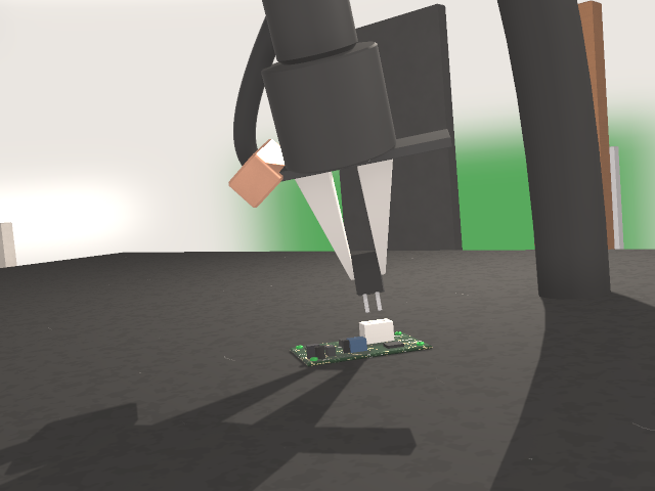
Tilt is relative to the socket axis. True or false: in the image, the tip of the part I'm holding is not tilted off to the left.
True
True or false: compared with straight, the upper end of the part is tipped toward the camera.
False
